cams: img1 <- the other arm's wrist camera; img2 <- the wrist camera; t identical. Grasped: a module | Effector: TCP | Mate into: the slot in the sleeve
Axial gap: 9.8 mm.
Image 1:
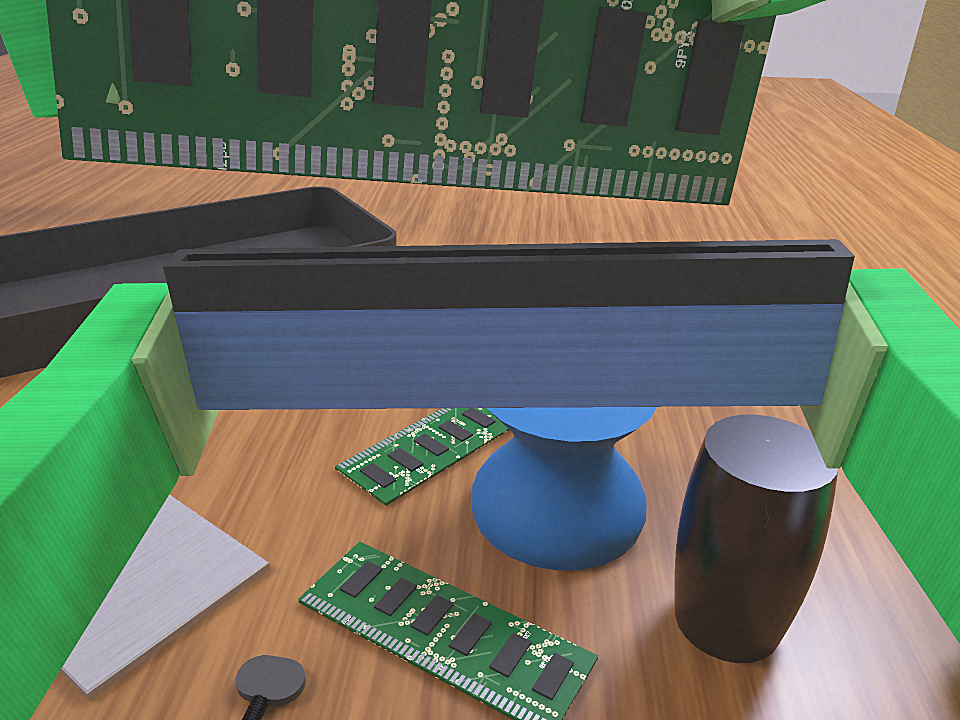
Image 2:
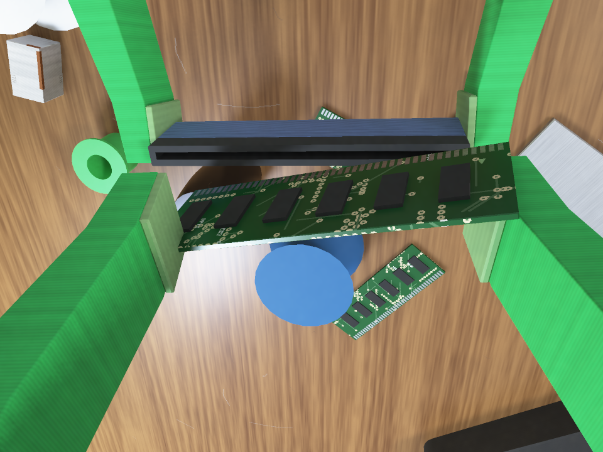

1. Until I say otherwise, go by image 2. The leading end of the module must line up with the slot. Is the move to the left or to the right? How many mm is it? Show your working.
Leading end at (332, 171), slot at (301, 155)
Gap along the axis ≈ 9.8 mm
Pushed straight in, it lands at (335, 157)
Its miss has a component of 33.1 px to the right
Scale that way ≈ 3.41 px/mm
Offset = 33.1 / 3.41 = 9.7 mm
So: Left, 9.7 mm

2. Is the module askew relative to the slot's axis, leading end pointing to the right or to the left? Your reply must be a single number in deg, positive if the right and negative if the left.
+6

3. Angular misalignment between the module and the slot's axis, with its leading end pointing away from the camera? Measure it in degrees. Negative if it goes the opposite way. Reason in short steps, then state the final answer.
Leading end at (332, 171)
30 mm back along its center line: (303, 234)
If it were straight, that would be at (320, 225)
The difference has a component of 14.9 px further from the camera
At about 3.8 px/mm, that's 14.9 / 3.8 = 3.9 mm
Its rear end leans asin(3.9 / 30) = 7° that way, so its leading end points nearer to the camera
So: -7

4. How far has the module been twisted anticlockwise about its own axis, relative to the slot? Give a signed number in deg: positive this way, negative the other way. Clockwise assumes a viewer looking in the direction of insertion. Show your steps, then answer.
Across its leading end, its midline runs from (202, 191) to (499, 145)
Matched to the slot, that would run from (192, 162) to (498, 182)
So it's rolled about 13° anticlockwise
So: +13

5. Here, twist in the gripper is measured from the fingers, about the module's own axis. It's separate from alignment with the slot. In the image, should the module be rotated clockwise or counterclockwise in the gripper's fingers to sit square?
clockwise
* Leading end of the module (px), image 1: (428, 183)
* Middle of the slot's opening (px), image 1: (502, 252)
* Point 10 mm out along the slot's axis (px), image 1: (501, 182)
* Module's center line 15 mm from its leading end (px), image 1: (438, 66)
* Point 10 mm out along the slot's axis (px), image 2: (296, 168)
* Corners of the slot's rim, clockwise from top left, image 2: (159, 152), (457, 150), (456, 159), (161, 159)
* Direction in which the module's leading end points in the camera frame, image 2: [0.27, -0.57, 0.78]
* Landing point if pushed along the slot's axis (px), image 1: (432, 251)

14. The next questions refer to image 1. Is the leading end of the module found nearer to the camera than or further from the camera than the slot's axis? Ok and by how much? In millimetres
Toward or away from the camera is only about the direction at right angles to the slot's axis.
Further, 1.4 mm

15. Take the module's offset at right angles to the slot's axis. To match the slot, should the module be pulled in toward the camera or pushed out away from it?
Pulled in
